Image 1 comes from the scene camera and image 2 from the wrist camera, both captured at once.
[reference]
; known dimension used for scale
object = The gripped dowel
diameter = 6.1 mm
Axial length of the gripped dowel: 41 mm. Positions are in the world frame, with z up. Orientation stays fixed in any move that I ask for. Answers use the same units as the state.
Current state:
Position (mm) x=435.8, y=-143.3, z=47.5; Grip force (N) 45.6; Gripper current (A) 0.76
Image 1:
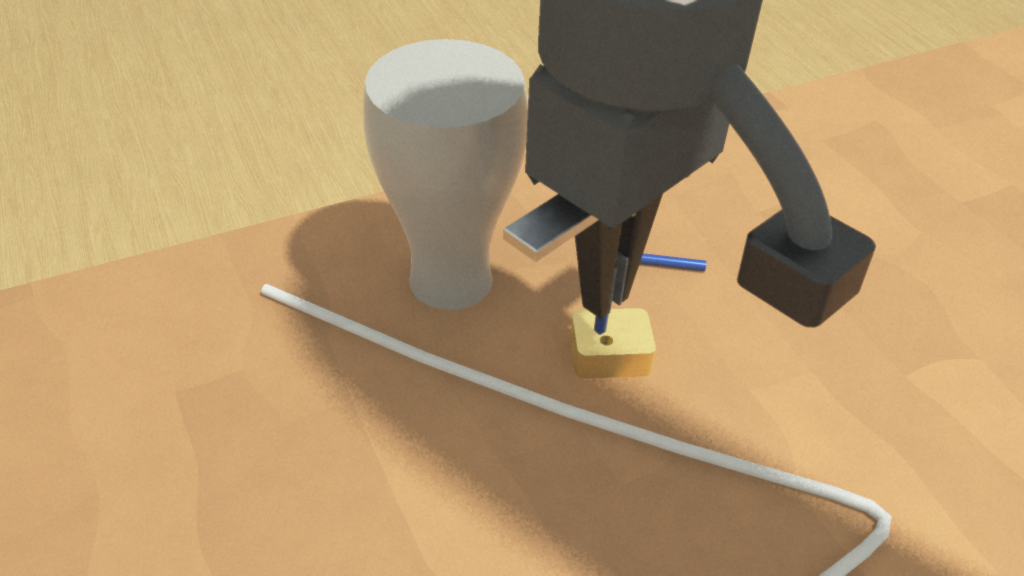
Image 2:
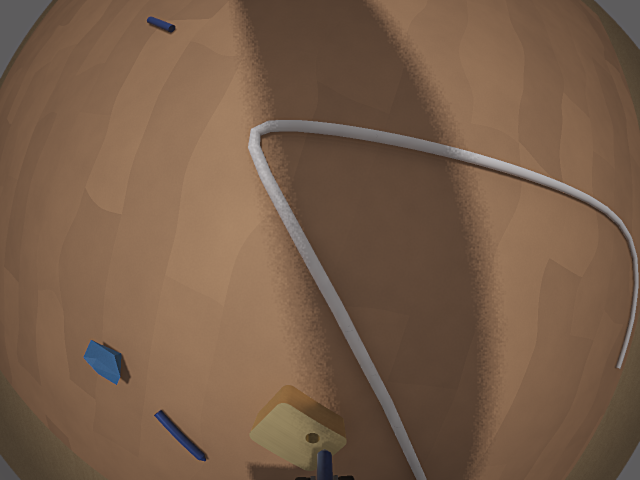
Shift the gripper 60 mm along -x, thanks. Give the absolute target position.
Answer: x=375.8, y=-143.3, z=47.5
